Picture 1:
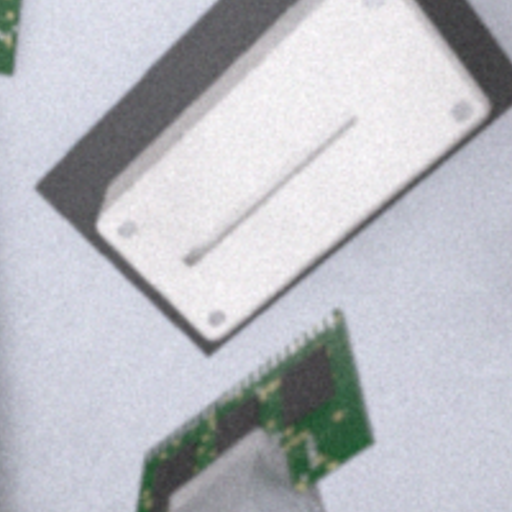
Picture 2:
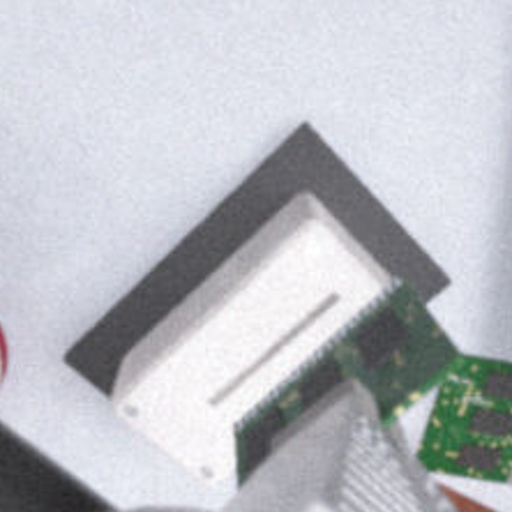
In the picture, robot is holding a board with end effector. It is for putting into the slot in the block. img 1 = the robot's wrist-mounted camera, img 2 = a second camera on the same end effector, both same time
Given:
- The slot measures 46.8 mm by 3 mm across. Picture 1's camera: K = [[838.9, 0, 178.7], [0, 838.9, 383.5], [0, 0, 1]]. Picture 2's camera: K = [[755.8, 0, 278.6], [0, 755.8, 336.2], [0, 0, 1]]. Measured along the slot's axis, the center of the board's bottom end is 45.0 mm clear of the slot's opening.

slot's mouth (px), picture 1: (267, 192)
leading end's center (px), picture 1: (238, 386)
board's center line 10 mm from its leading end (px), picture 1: (238, 417)
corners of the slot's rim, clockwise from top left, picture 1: (182, 259), (350, 108), (360, 120), (191, 269)
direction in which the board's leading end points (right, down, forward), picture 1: [0.06, -0.52, 0.85]
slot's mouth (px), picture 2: (271, 352)
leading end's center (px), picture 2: (316, 353)
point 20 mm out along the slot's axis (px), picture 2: (273, 389)
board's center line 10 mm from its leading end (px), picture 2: (323, 375)
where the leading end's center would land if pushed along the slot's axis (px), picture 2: (301, 273)
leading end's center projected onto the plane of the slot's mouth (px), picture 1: (228, 290)

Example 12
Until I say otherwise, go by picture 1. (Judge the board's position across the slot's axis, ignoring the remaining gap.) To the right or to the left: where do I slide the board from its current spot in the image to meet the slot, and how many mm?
To the right, 12.1 mm

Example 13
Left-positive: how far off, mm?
12.1 mm

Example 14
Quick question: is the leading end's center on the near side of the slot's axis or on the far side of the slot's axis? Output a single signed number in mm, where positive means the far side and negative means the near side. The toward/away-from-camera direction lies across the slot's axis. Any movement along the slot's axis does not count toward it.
20.0

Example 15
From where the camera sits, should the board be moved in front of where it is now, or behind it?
in front
